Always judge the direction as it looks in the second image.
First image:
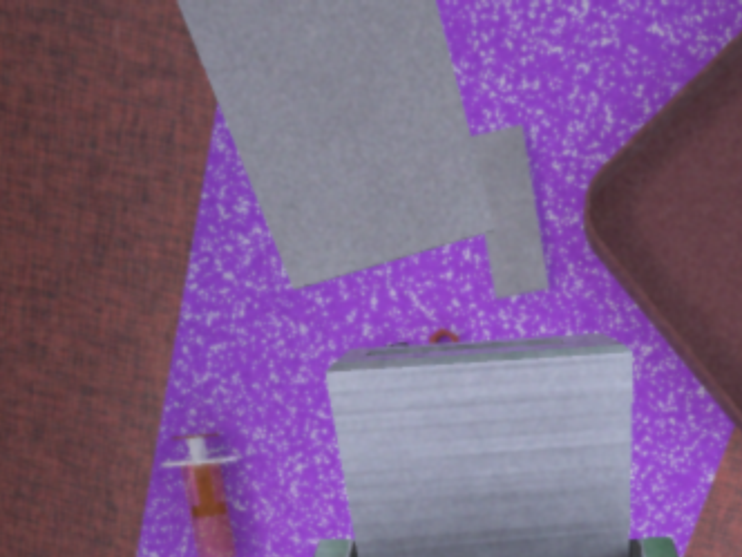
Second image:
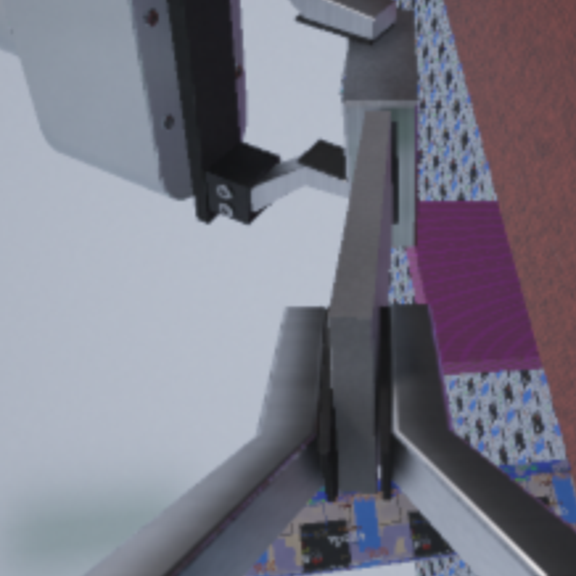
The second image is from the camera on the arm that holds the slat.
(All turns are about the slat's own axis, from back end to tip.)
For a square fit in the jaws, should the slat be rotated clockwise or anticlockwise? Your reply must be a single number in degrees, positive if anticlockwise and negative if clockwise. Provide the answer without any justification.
0

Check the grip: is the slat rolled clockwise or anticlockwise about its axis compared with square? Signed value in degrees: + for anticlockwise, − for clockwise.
0
